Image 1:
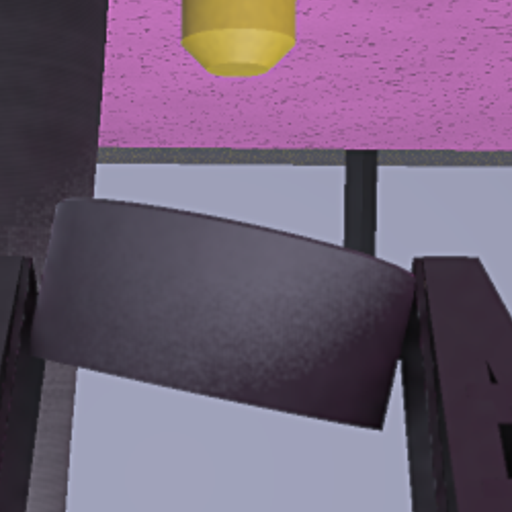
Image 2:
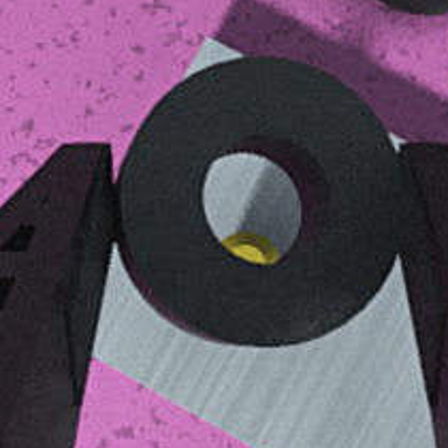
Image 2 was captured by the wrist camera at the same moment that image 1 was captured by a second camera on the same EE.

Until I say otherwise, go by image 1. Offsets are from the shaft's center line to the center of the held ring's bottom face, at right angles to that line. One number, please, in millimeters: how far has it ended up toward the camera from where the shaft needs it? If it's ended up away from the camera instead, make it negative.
-5 mm
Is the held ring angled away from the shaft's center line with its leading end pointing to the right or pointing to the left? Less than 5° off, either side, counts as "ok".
Right
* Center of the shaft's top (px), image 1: (237, 69)
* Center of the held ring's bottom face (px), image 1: (237, 241)
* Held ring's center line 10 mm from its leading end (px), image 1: (210, 364)
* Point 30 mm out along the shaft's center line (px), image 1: (233, 468)
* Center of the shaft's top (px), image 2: (245, 265)
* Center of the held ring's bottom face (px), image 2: (244, 211)
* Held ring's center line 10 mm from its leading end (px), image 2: (263, 200)
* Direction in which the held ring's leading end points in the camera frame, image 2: [-0.20, 0.20, 0.96]
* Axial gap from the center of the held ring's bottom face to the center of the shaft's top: 12 mm
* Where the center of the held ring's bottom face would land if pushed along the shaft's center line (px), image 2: (245, 223)
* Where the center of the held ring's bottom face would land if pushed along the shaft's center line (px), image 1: (238, 84)
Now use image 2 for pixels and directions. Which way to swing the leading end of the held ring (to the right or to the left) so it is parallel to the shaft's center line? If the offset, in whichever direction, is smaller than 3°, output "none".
Right
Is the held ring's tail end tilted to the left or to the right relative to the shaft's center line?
Right
